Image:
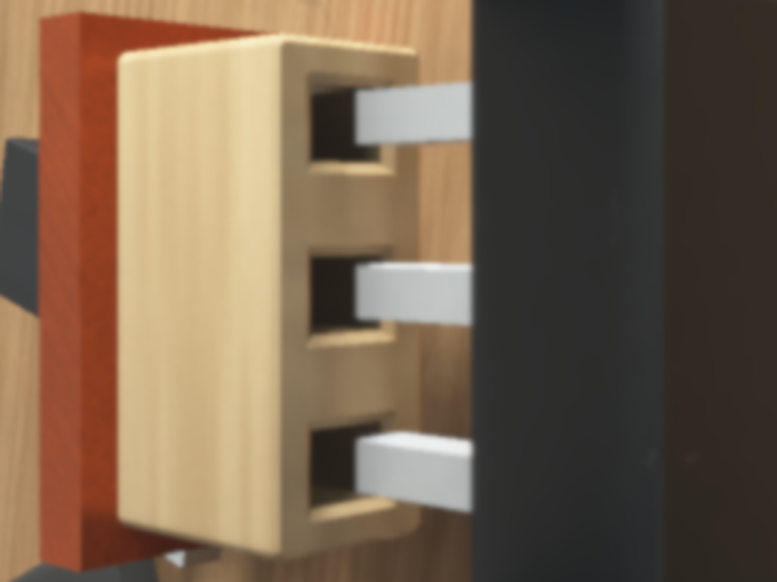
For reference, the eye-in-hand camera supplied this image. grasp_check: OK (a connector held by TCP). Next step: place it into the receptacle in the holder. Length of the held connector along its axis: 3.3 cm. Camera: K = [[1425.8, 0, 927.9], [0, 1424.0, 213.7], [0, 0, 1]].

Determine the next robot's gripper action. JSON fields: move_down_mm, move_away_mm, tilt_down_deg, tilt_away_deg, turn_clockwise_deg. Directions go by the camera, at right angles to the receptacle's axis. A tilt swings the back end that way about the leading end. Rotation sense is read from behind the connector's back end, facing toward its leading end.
{"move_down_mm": 0.4, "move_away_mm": -0.6, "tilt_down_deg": 0, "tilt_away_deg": 0, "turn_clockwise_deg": 0}
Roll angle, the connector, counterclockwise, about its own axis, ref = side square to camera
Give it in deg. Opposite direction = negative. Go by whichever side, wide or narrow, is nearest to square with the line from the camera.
5
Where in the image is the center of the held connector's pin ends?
[379, 290]
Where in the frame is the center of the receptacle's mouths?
[352, 294]
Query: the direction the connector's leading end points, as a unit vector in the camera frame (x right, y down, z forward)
[-0.83, 0.00, 0.55]
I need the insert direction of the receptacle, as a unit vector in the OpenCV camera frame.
[-0.83, 0.00, 0.56]
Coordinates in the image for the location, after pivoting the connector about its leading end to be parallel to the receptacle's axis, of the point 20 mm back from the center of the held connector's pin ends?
[577, 299]
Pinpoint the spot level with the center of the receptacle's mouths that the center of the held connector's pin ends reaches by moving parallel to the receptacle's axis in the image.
[361, 289]
